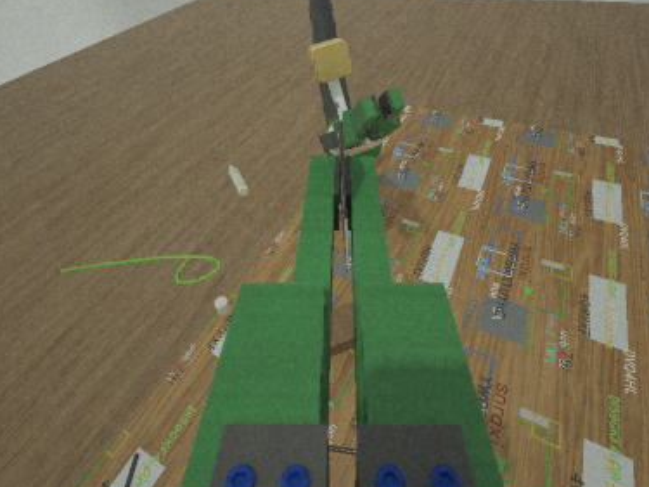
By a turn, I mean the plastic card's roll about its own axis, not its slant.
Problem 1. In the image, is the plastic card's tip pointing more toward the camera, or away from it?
away
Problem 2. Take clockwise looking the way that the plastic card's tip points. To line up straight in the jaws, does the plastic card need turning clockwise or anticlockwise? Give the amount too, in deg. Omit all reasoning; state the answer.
clockwise, 2.7°
